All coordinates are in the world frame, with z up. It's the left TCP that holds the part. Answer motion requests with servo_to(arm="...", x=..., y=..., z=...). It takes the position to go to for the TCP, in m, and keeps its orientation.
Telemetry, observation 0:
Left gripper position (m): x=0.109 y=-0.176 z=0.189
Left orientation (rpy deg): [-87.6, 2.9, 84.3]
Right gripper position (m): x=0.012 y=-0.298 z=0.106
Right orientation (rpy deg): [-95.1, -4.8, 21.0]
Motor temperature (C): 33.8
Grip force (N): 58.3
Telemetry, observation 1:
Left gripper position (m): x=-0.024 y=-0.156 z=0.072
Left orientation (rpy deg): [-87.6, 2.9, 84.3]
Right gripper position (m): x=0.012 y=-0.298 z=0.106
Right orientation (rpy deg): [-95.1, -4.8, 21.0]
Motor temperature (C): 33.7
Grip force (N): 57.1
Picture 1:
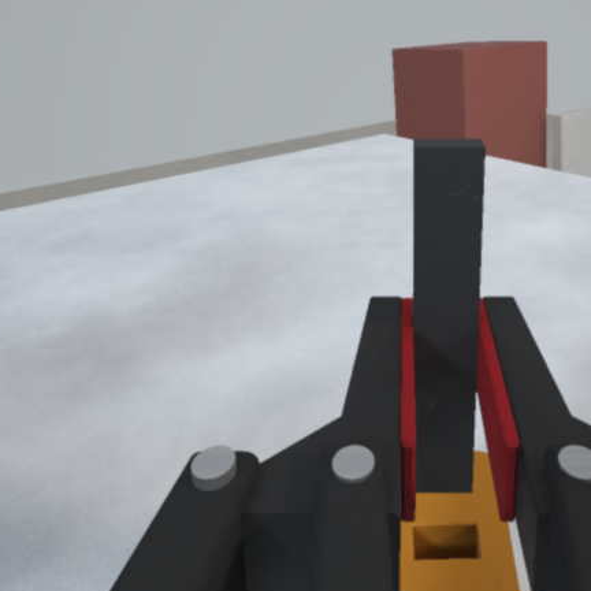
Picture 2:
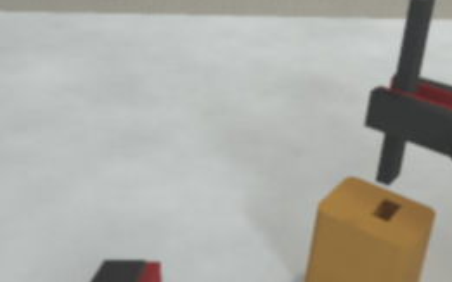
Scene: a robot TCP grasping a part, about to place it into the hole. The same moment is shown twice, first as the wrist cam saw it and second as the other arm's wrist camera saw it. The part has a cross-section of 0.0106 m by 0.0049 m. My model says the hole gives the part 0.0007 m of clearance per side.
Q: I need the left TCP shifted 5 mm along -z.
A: servo_to(arm="left", x=-0.024, y=-0.156, z=0.067)
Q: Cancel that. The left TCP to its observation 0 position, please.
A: servo_to(arm="left", x=0.109, y=-0.176, z=0.189)
